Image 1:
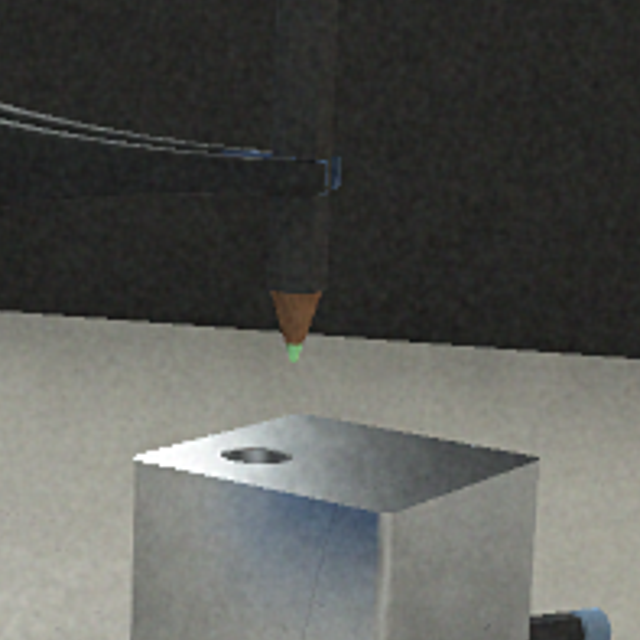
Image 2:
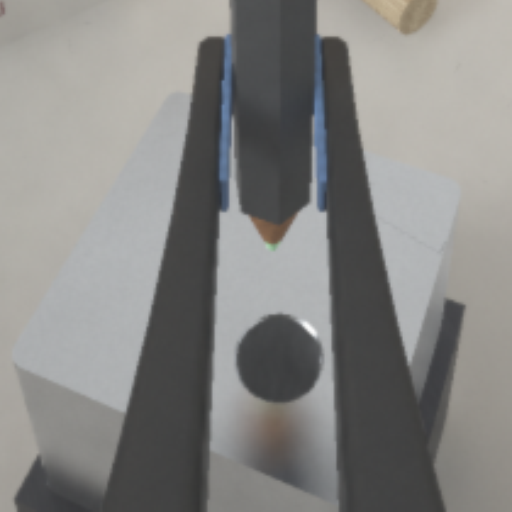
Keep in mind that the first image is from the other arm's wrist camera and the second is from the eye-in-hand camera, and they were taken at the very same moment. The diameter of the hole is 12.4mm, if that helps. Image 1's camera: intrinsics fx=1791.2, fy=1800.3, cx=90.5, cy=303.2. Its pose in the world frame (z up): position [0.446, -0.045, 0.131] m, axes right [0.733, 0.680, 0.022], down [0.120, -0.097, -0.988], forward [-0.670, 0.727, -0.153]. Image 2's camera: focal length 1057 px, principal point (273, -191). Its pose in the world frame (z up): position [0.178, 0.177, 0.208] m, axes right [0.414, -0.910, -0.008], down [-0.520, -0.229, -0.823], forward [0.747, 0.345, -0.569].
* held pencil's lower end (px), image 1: (293, 361)
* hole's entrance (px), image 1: (256, 455)
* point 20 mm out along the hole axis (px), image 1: (260, 347)
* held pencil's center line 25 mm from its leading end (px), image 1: (298, 223)
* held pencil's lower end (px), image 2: (272, 247)
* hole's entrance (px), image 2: (278, 357)
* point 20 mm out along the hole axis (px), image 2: (278, 278)
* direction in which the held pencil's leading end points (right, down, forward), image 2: [0.00, 0.82, 0.57]
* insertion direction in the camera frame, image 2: [0.01, 0.82, 0.57]
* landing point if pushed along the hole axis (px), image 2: (273, 317)
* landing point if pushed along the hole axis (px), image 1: (289, 457)
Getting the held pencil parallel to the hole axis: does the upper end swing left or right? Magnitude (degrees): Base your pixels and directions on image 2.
0 degrees
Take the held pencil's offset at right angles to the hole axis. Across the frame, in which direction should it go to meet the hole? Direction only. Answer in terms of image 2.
right
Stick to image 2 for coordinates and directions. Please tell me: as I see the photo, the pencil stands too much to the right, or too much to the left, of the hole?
Too much to the left
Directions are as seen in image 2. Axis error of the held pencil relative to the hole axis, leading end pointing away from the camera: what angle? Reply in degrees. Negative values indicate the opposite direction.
0
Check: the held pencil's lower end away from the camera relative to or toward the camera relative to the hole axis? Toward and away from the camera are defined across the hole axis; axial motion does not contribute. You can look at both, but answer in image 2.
away
